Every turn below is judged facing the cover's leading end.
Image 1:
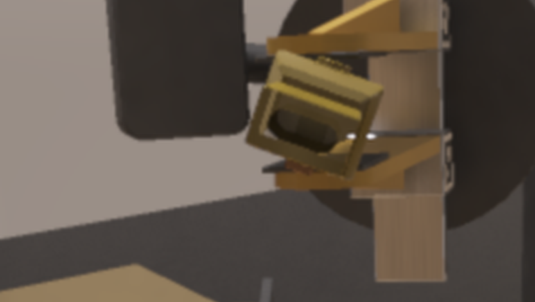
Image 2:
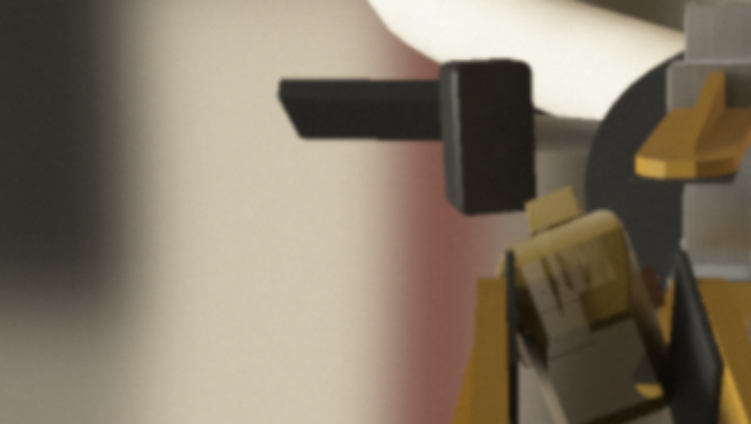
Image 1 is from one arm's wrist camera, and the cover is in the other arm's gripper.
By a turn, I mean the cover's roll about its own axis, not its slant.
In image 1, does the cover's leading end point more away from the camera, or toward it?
Toward
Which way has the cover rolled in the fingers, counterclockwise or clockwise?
Clockwise
